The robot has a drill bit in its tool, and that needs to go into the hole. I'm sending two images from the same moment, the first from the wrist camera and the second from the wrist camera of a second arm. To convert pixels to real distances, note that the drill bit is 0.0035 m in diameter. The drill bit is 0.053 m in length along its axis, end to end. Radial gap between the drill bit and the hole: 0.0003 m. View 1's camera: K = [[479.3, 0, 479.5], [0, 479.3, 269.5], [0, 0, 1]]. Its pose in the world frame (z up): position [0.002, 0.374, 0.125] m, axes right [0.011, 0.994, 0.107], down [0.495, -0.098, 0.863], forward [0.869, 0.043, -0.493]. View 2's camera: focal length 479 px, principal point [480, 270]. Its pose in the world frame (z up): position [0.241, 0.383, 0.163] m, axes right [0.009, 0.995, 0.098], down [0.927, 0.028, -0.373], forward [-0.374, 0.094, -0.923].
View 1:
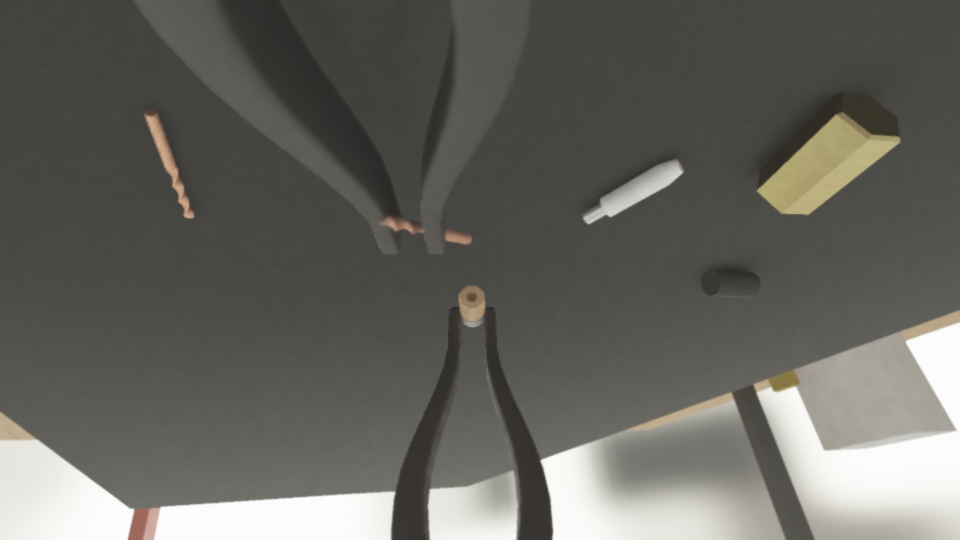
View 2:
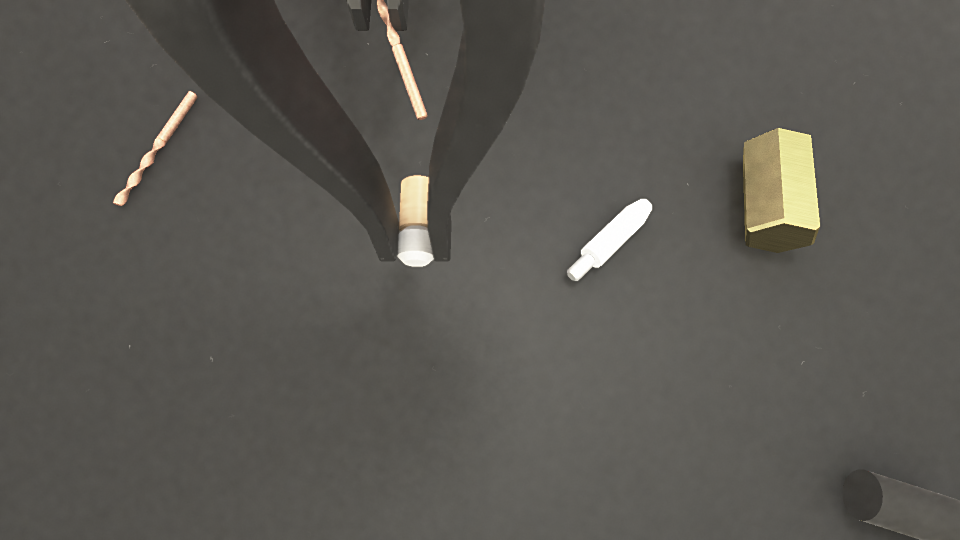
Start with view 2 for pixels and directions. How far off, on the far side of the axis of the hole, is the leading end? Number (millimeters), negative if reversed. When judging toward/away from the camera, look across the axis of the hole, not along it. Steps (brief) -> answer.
View 2: leading end at [422, 118], hole at [419, 183]
View 1: leading end at [467, 239], hole at [471, 296]
Let g be the gap along the axis, d the offset away from view 2's camera, and s the offset to the right in view 2
s ≈ 0.3 mm
In view 2 it looks 20.6 mm out along the axis: 0.89 g - 0.45 d = 20.6
In view 1 it looks 19.5 mm out along the axis: 0.36 g + 0.93 d + 0.09 s = 19.5
Solving: g = 28.2 mm, d = 10.0 mm
Final answer: 10.0
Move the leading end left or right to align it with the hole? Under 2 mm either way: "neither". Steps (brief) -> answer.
Leading end at [422, 118], hole at [419, 183]
Gap along the axis ≈ 28.2 mm
Pushed straight in, it lands at [419, 198]
Its miss has a component of 1.2 px right
Scale that way ≈ 3.41 px/mm
Offset = 1.2 / 3.41 = 0.4 mm
Final answer: neither
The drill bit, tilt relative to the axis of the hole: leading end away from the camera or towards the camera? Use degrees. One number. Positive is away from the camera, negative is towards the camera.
20
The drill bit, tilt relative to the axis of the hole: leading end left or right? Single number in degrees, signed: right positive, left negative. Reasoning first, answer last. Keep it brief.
Leading end at [422, 118]
30 mm back along its center line: [389, 26]
If it were straight, that would be at [425, 42]
The difference has a component of 35.6 px left
At about 3.09 px/mm, that's 35.6 / 3.09 = 11.5 mm
Its back end leans asin(11.5 / 30) = 23° that way, so its leading end points right
Final answer: 23
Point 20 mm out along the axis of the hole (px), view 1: [470, 275]
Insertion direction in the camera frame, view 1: [0.00, 0.41, 0.91]
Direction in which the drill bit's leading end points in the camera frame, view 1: [0.33, 0.02, 0.94]
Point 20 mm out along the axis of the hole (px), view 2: [421, 122]
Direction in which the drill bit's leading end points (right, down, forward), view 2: [0.34, 0.94, 0.11]
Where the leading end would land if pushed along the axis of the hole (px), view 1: [469, 273]
